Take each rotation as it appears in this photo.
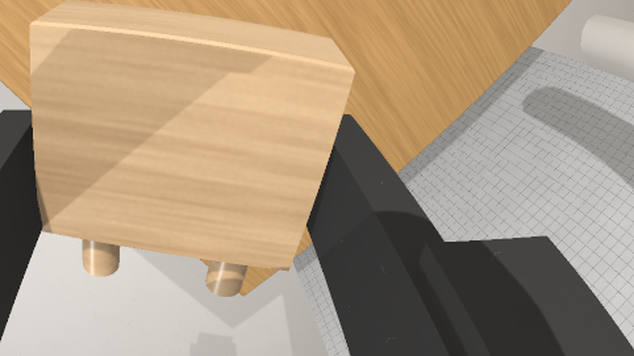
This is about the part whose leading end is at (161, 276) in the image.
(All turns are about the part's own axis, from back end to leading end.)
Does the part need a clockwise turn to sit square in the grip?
No
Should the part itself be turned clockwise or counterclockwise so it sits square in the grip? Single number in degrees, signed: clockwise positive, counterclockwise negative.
-6
